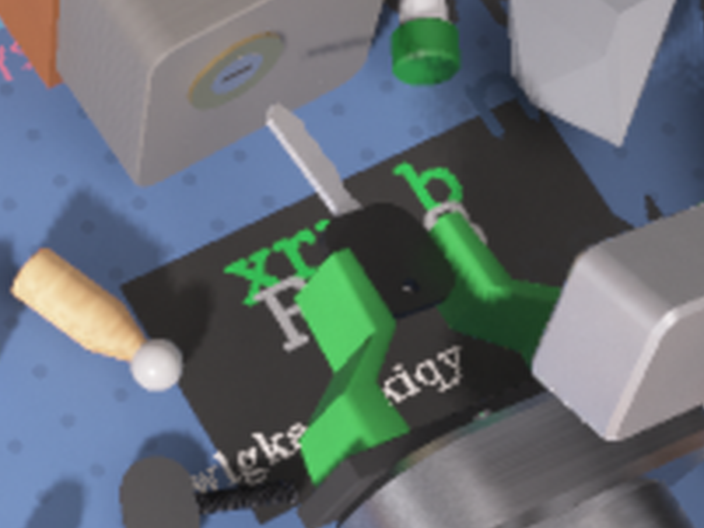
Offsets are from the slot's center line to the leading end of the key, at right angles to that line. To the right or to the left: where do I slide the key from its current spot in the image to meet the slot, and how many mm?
To the left, 2.4 mm

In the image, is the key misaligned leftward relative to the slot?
No
